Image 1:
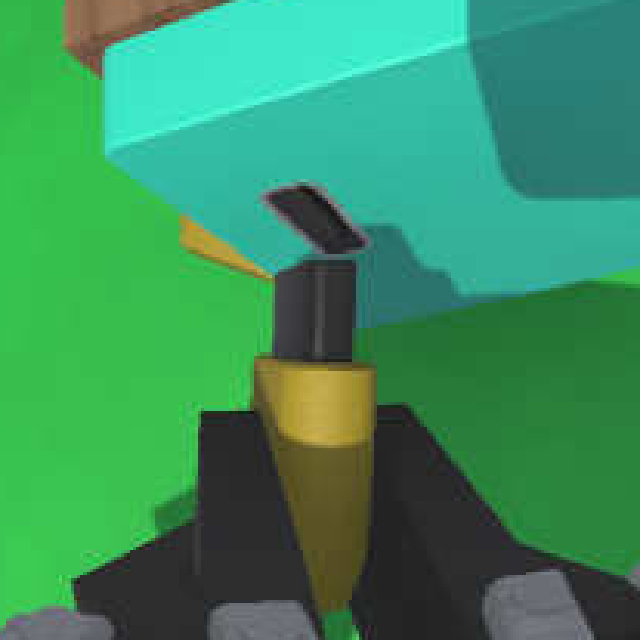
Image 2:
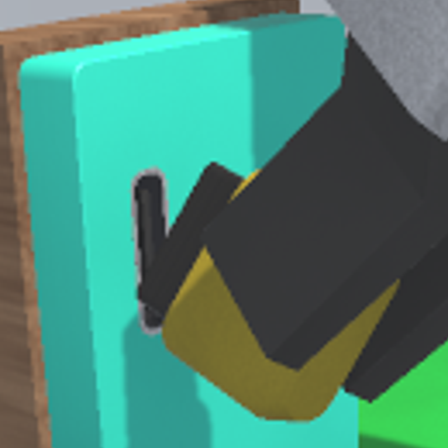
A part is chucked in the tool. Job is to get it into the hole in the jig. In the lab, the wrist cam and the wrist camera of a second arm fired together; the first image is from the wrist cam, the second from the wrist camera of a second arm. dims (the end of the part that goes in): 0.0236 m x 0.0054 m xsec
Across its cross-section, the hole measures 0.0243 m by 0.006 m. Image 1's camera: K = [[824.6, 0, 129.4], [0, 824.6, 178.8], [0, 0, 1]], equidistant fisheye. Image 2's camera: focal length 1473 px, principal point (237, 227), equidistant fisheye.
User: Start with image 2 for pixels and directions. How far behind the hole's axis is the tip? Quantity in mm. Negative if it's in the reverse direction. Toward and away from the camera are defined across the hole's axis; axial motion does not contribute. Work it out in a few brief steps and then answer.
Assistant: Image 2: tip at (181, 233), hole at (152, 252)
Image 1: tip at (311, 267), hole at (320, 223)
Let g be the gap along the axis, d the offset away from image 2's camera, and s the offset downward in image 2
s ≈ -3.5 mm
In image 2 it looks 3.6 mm out along the axis: 0.72 g + 0.7 d + 0.01 s = 3.6
In image 1 it looks -1.6 mm across the axis (right is positive): 1.0 d - 0.07 s = -1.6
Solving: g = 6.8 mm, d = -1.8 mm
Answer: -1.8

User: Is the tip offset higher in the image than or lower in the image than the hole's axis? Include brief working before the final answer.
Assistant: Tip at (181, 233), hole at (152, 252)
Gap along the axis ≈ 6.9 mm
Pushed straight in, it lands at (148, 227)
Its miss has a component of 23.2 px toward the top of the picture
Scale that way ≈ 6.56 px/mm
Offset = 23.2 / 6.56 = 3.5 mm
Answer: Higher

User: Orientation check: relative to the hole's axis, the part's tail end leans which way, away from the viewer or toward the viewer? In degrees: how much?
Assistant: 7° toward

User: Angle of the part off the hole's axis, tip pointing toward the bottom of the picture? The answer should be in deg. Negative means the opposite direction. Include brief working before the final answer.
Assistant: Tip at (181, 233)
30 mm back along its center line: (308, 315)
If it were straight, that would be at (340, 262)
The difference has a component of 57.5 px toward the bottom of the picture
At about 7.41 px/mm, that's 57.5 / 7.41 = 7.8 mm
Its tail end leans asin(7.8 / 30) = 15° that way, so its tip points toward the top of the picture
Answer: -15

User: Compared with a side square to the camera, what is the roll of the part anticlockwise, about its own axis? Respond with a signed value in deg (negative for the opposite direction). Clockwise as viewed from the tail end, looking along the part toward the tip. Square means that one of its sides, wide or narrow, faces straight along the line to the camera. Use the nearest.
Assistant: 5

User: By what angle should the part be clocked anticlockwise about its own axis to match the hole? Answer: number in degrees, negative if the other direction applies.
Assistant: 31

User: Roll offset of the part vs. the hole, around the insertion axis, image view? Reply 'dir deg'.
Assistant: cw 31
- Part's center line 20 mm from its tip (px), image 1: (305, 436)
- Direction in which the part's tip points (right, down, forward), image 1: [0.05, -0.98, 0.18]
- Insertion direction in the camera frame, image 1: [-0.01, -0.90, 0.44]
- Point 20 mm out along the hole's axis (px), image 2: (251, 271)
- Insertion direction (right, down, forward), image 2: [-0.74, -0.13, 0.66]
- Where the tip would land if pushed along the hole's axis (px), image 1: (305, 213)

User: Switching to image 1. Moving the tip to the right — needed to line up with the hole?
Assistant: Yes

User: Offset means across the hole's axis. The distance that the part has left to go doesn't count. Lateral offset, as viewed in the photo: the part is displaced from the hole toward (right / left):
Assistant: Left
